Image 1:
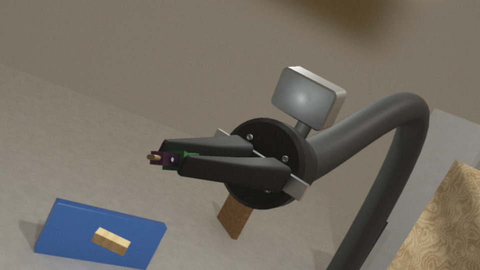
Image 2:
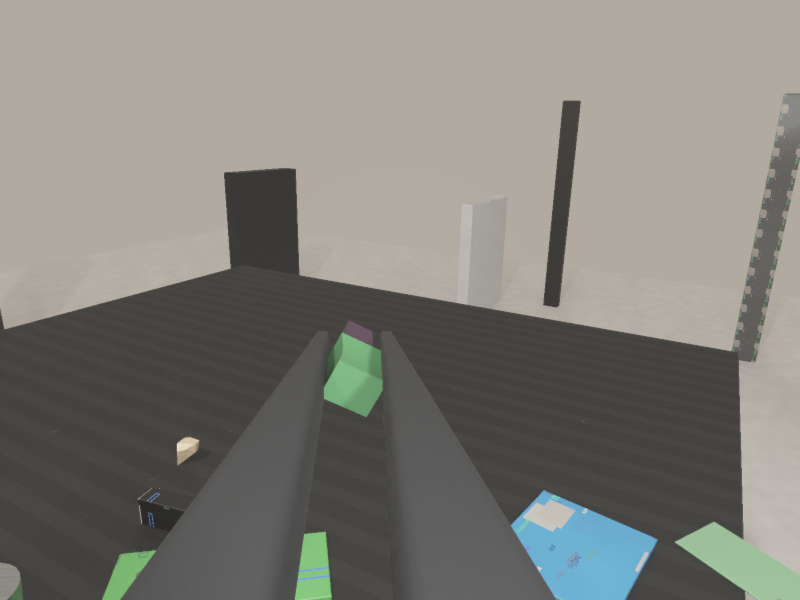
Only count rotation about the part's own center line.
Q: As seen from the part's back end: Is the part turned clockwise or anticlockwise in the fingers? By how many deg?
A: 27.5° clockwise

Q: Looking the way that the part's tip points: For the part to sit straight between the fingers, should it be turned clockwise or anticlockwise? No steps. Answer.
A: anticlockwise

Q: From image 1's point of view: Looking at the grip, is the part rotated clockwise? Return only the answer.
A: no
